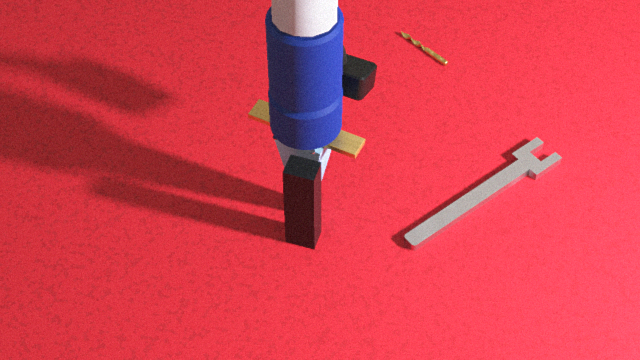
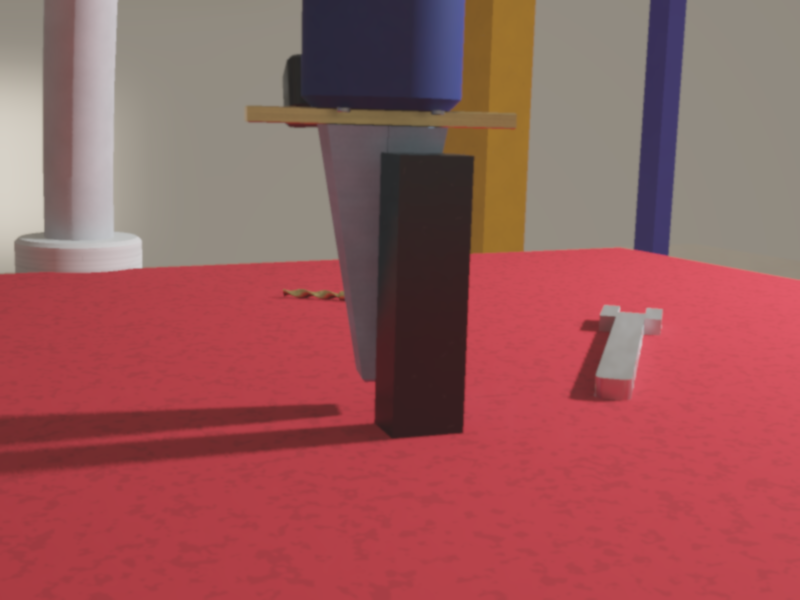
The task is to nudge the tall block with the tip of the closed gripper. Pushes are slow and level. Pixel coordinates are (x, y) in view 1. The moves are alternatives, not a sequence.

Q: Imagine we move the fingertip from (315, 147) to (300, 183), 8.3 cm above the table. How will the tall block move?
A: It starts to tip over.

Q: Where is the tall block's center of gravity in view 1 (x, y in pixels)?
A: (302, 203)

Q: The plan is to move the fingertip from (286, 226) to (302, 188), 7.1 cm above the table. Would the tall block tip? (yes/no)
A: yes
